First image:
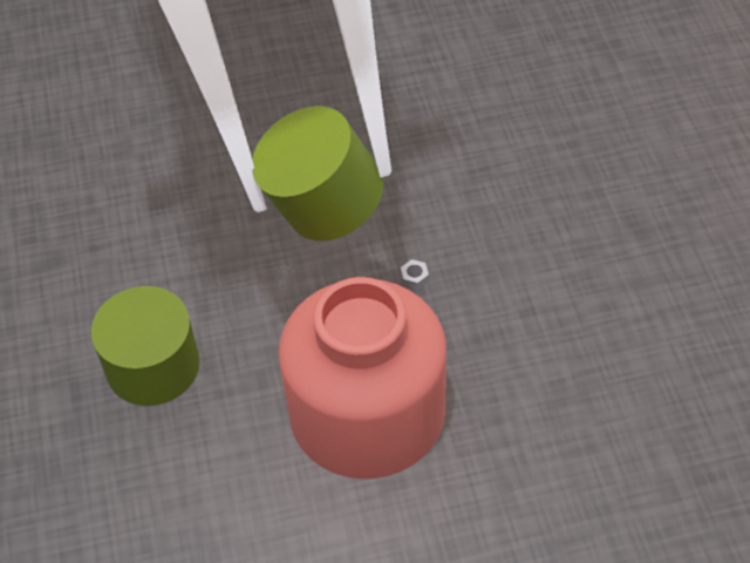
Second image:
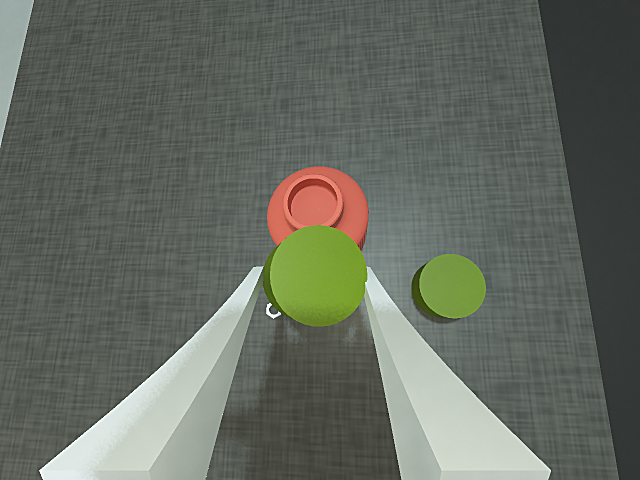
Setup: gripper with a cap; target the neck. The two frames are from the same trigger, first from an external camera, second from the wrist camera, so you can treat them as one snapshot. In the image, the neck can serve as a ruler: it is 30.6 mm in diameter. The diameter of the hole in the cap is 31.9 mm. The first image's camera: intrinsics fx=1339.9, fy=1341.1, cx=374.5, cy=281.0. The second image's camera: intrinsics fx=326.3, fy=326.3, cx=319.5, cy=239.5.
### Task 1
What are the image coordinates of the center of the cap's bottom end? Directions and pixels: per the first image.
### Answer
[335, 197]

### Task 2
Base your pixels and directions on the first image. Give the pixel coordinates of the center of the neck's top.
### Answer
[359, 314]

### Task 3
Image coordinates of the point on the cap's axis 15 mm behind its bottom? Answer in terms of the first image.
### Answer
[316, 171]

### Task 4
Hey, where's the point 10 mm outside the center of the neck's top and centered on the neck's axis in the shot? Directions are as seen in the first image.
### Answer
[358, 296]

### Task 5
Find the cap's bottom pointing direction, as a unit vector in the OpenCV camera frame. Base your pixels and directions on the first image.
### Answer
[0.40, 0.51, 0.76]

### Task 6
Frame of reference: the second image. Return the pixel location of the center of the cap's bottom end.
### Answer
[304, 277]

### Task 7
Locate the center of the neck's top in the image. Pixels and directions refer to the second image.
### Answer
[312, 201]

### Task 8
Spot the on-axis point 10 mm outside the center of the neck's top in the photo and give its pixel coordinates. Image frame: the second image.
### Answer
[309, 194]

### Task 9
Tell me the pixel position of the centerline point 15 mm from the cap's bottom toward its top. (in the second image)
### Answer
[312, 276]

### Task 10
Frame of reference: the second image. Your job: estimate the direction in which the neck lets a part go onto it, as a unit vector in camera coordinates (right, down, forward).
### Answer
[0.10, 0.21, 0.97]

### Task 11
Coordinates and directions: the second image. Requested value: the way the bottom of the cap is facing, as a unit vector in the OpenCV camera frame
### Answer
[-0.26, 0.14, 0.95]

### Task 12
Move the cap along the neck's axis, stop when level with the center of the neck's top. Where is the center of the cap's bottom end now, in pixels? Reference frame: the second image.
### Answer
[308, 280]

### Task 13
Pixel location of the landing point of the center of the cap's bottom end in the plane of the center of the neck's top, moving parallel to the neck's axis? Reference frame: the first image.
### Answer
[337, 223]

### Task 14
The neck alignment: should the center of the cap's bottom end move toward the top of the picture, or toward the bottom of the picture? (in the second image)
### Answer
Up

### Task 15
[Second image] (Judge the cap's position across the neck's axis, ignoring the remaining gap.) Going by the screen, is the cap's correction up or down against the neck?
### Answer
The correction is up on the screen.

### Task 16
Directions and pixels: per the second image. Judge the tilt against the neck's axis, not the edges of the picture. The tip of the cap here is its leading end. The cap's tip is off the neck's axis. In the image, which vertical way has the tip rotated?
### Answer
Up

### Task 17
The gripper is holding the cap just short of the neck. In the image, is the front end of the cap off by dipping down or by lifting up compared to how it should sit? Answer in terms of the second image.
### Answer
up

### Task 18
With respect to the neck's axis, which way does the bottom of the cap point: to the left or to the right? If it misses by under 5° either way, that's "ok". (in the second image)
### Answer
Left

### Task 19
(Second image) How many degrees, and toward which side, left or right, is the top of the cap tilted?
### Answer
21 degrees, right

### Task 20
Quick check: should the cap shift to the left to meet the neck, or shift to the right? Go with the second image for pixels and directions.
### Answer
It should shift to the right.

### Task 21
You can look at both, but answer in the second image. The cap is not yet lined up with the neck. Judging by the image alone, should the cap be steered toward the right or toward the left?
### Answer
Toward the right
